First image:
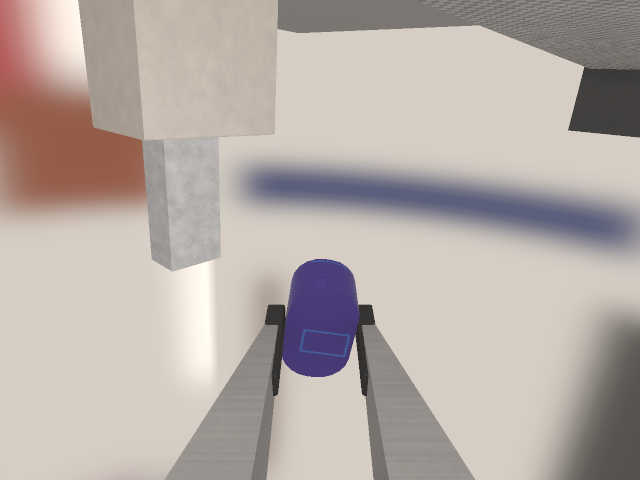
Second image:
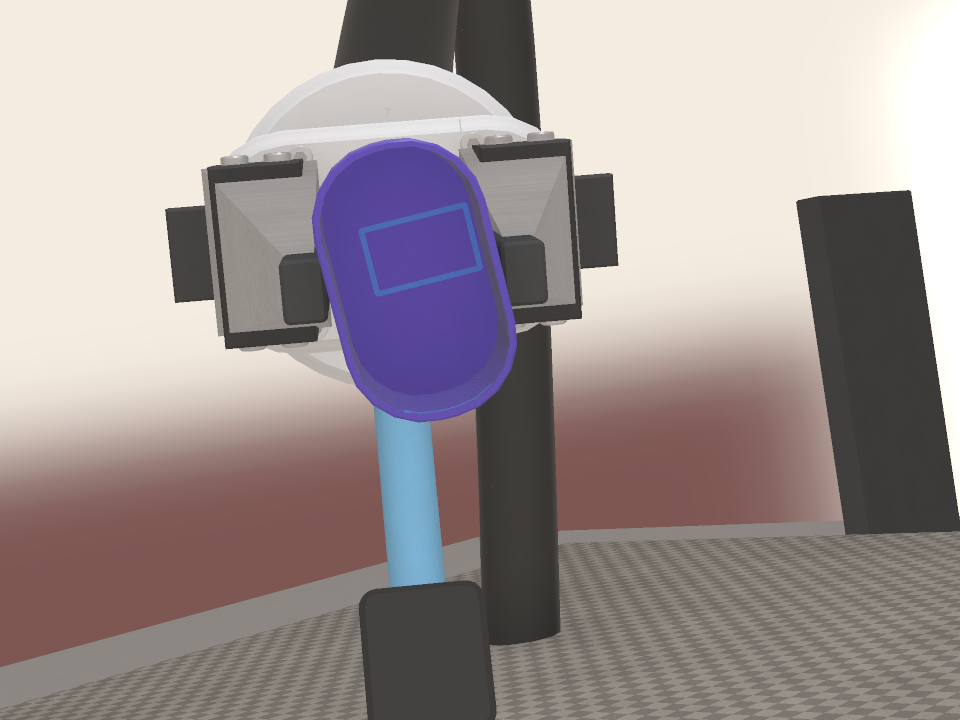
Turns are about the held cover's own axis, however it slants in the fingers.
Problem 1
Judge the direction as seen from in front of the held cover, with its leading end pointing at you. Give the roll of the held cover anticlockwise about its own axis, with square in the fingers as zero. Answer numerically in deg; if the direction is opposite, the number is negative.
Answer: 10
